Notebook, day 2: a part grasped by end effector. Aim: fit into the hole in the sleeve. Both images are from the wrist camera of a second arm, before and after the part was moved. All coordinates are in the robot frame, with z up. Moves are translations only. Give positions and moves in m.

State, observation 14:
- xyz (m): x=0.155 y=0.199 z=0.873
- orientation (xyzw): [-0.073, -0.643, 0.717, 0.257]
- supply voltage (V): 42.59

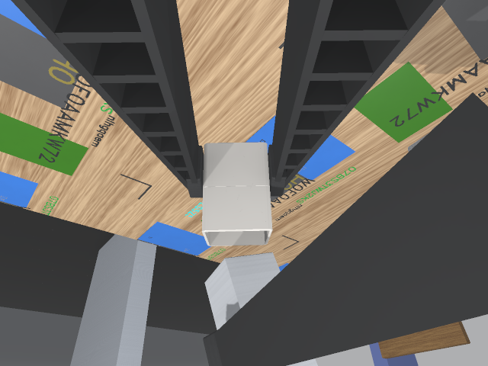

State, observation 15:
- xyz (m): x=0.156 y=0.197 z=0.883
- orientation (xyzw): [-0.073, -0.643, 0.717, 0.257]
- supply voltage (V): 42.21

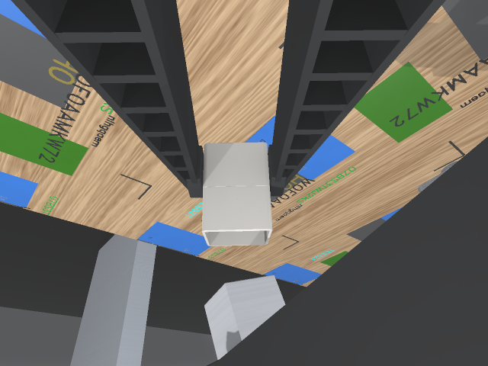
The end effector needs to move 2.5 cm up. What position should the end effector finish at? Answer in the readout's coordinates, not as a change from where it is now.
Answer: x=0.156 y=0.197 z=0.908
